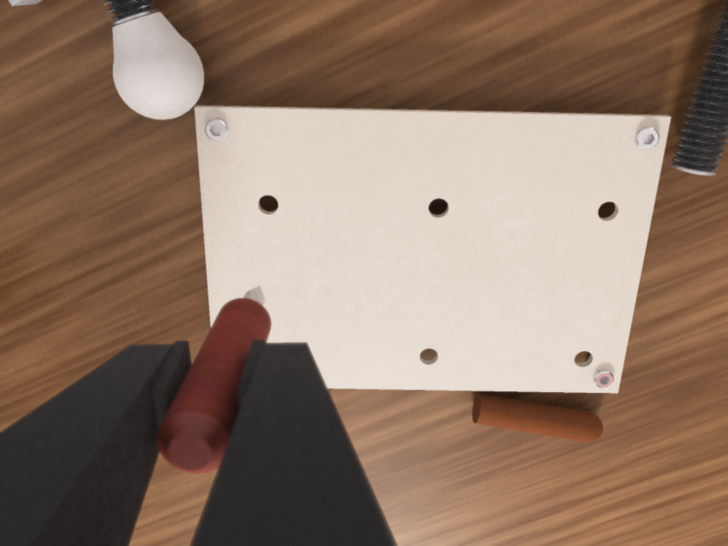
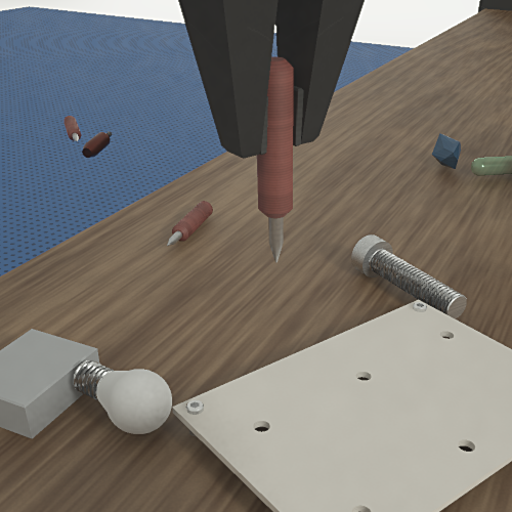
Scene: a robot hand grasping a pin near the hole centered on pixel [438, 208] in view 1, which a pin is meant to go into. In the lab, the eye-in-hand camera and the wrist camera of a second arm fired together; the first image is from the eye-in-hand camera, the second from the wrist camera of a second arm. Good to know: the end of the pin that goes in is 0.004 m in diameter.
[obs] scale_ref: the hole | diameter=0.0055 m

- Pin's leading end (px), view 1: x=259, y=286
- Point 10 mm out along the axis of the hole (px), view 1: x=442, y=220
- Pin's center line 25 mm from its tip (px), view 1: x=234, y=346
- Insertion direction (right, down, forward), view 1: [0.00, -0.39, 0.92]
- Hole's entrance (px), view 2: x=363, y=375
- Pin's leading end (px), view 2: x=276, y=262
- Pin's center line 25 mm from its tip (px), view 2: x=275, y=175
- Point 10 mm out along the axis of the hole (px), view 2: x=366, y=353
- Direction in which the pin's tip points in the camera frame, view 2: [0.01, 0.83, 0.55]
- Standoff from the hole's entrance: 56.8 mm
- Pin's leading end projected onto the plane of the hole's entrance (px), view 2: x=272, y=417
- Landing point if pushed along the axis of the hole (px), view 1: x=288, y=200
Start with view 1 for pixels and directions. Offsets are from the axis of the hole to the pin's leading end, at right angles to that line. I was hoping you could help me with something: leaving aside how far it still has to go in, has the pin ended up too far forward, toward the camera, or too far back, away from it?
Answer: forward
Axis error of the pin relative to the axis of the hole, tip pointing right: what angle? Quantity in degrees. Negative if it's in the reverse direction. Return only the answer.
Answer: 1
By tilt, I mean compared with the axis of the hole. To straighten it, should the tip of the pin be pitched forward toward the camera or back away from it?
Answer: The tip should be pitched forward toward the camera.
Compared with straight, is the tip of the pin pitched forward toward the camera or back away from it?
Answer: The tip is pitched back away from the camera.
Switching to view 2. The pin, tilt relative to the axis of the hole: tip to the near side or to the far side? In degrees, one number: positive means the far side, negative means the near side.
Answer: 0
